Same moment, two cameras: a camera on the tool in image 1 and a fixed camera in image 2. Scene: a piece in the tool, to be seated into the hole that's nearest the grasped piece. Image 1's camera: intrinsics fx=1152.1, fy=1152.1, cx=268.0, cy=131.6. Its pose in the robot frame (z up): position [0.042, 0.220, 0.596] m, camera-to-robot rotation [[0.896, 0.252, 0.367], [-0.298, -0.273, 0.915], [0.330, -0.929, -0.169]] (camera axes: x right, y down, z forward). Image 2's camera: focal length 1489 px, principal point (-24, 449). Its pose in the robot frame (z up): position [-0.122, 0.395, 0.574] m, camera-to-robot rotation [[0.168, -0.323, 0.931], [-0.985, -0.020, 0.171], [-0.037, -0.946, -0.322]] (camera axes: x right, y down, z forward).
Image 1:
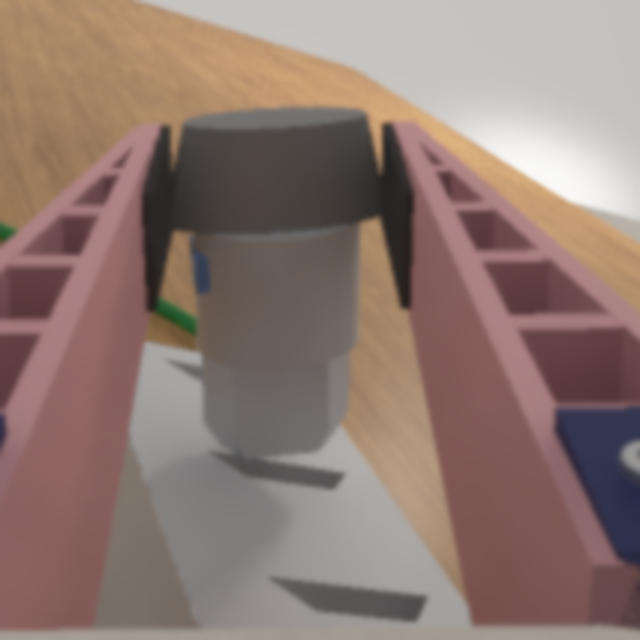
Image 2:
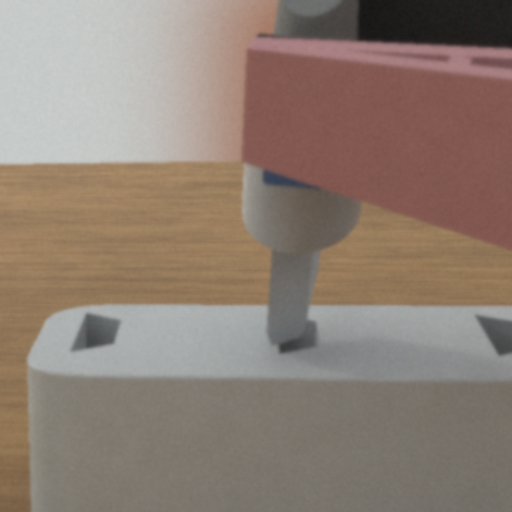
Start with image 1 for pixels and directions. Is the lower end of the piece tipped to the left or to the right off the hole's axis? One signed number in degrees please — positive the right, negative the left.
+18
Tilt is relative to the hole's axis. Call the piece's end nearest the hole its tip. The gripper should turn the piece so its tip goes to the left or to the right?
So the tip goes to the left.
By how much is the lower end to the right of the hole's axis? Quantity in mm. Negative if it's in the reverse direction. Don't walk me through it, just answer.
-2.2
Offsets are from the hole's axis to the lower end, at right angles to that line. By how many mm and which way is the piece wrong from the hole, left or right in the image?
2.2 mm left
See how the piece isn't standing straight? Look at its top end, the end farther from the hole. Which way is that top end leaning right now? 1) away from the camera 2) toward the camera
2
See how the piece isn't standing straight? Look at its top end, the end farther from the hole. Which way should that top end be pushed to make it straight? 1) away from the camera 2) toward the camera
1
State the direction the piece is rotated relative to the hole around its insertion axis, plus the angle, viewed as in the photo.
clockwise, 8°
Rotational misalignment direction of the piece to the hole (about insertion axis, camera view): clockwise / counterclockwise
clockwise
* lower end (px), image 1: (279, 448)
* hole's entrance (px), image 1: (284, 472)
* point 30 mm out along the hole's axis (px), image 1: (343, 316)
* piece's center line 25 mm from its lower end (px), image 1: (278, 318)
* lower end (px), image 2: (293, 313)
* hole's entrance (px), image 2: (298, 332)
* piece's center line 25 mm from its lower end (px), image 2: (303, 185)
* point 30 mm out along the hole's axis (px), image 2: (303, 157)
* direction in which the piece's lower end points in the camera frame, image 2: [0.07, 0.76, 0.64]
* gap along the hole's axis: 3.9 mm
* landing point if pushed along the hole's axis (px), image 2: (292, 335)
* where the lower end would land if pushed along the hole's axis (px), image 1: (272, 468)
